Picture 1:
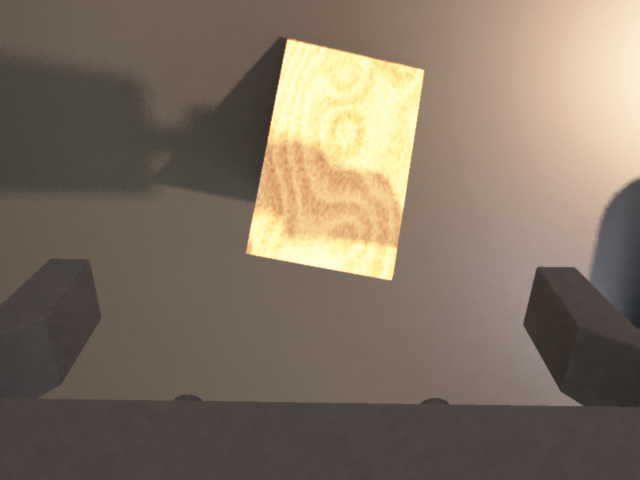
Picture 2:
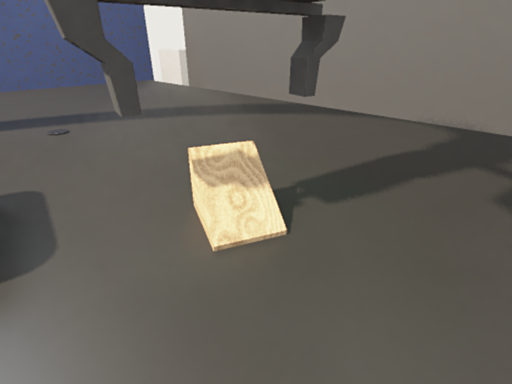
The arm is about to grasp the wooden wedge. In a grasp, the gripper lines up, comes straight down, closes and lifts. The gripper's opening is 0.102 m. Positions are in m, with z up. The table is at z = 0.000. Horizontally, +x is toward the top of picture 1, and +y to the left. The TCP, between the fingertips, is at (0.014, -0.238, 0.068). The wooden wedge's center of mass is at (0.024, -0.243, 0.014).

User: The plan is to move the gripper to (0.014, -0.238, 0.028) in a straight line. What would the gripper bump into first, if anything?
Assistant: Nothing
